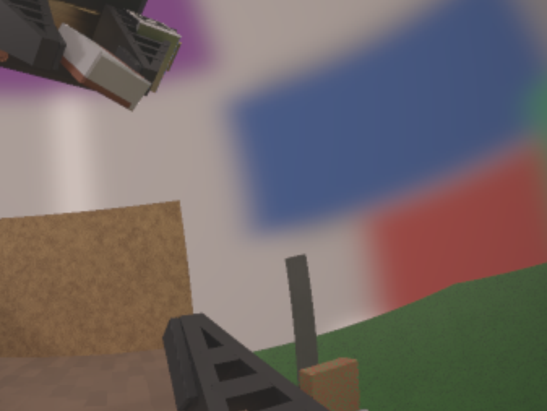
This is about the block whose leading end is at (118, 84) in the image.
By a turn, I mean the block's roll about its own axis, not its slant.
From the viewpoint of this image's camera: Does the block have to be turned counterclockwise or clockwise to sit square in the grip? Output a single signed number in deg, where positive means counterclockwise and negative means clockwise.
+14.8
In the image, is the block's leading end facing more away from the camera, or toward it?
toward
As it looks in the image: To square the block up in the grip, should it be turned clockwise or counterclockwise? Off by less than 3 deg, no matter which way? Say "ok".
counterclockwise
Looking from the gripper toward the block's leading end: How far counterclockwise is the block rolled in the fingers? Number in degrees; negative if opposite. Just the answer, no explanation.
+14.8
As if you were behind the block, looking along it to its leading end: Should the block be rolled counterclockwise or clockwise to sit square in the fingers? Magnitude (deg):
clockwise, 14.8 deg
